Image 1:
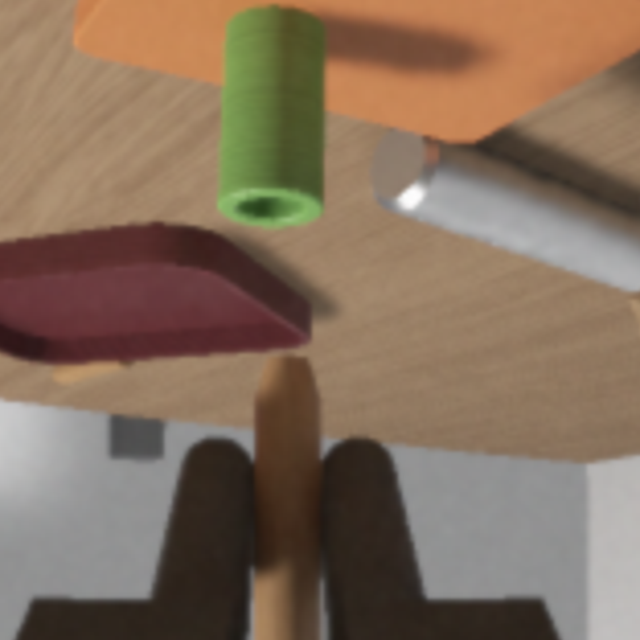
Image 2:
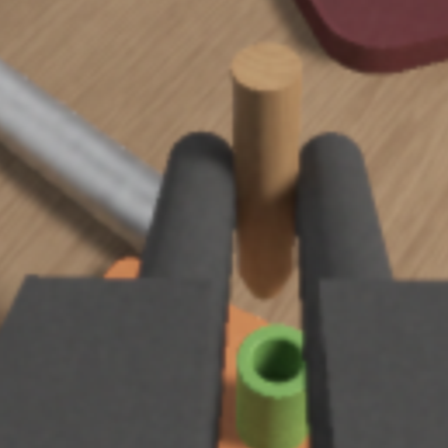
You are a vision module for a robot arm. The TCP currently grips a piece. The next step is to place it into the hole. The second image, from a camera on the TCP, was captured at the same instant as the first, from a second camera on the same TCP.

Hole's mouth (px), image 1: (271, 210)
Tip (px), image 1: (287, 359)
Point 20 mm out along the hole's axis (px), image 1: (268, 334)
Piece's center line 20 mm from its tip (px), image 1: (287, 490)
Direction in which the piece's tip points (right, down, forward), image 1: [0.00, -0.98, 0.18]
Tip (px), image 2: (264, 285)
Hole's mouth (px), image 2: (277, 359)
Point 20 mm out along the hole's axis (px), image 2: (280, 308)
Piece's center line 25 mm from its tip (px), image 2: (265, 197)
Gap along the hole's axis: 23 mm
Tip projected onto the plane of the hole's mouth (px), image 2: (262, 345)
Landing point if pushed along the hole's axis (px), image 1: (290, 217)
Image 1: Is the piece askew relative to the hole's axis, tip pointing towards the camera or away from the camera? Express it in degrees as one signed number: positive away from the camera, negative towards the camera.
-3
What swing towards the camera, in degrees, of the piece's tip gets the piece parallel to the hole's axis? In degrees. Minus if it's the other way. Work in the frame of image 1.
-3
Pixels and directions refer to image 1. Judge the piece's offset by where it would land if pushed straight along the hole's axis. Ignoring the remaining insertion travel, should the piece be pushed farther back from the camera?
No.
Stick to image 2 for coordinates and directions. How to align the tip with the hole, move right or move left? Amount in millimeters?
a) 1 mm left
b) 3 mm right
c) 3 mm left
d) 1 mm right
b
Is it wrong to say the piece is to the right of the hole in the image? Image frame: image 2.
Yes
